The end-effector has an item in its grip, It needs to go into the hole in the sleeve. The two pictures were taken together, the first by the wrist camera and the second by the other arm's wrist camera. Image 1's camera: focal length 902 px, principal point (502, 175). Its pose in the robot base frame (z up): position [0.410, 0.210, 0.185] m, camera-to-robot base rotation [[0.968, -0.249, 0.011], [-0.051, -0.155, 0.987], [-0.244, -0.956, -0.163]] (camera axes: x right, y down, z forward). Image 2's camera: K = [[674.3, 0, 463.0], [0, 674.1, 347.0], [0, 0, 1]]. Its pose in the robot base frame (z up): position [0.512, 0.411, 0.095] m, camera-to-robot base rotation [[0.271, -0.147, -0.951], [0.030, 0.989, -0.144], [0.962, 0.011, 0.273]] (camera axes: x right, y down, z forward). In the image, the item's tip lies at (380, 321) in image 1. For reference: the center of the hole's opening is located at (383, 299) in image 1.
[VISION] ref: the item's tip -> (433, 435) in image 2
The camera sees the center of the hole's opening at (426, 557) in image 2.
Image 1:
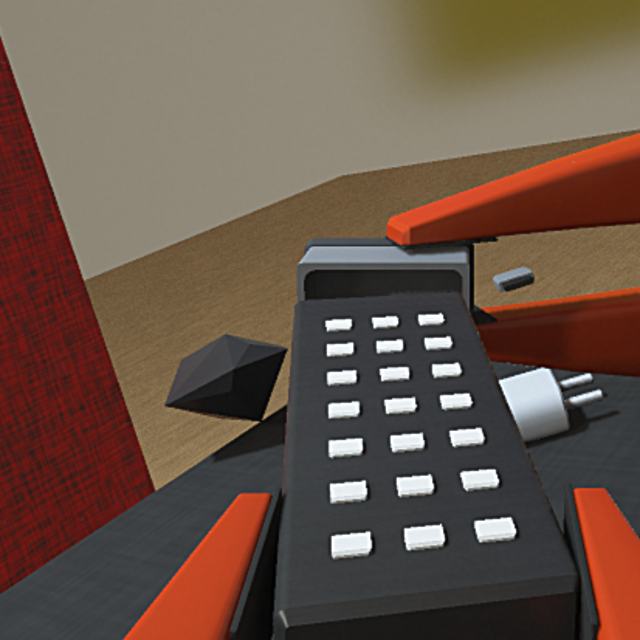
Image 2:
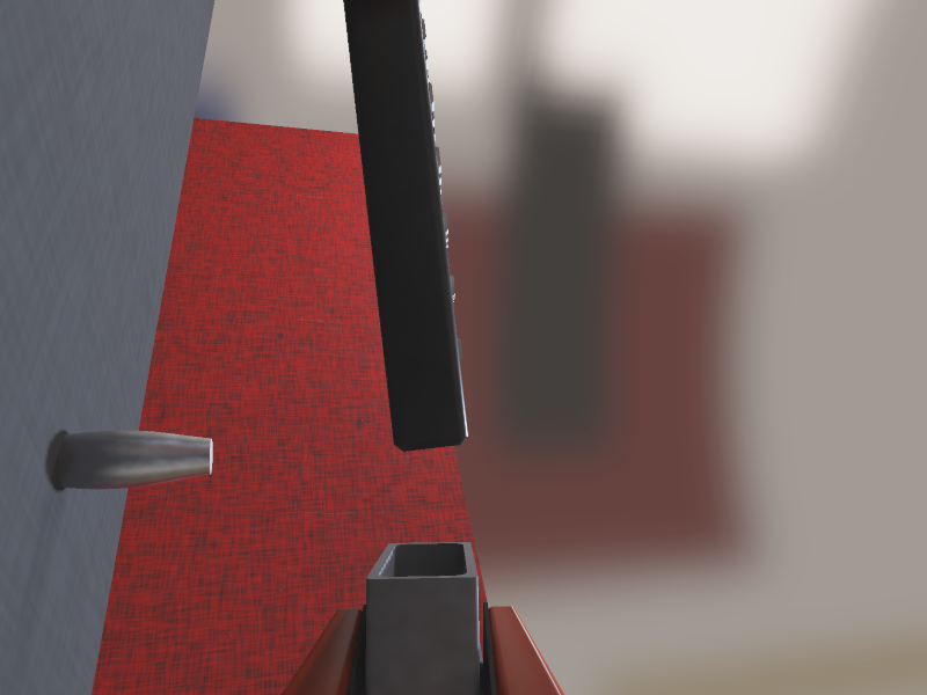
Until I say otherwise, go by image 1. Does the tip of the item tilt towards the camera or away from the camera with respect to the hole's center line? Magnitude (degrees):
3 degrees towards
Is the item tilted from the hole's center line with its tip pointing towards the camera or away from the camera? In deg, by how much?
3 degrees towards
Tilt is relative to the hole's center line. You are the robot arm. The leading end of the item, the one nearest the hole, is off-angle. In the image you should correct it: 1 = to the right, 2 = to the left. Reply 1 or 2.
1
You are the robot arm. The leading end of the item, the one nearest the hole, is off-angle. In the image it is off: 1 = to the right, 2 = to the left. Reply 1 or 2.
2
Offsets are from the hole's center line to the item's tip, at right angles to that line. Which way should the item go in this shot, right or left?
It should go left.
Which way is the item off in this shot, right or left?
It's off to the right.
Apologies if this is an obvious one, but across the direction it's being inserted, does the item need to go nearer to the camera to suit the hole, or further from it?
further
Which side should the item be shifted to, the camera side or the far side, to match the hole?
The far side, 1.9 mm.
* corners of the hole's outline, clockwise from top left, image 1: (303, 269), (462, 269), (462, 327), (305, 329)
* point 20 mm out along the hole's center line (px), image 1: (376, 322)
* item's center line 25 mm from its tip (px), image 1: (388, 370)
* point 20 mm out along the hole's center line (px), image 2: (425, 456)
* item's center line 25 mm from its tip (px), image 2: (419, 313)
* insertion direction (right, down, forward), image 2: [0.01, 0.99, -0.15]
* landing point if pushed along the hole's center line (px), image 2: (434, 558)
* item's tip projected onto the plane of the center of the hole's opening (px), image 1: (388, 292)
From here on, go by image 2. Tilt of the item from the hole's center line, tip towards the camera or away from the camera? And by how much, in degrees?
8 degrees away
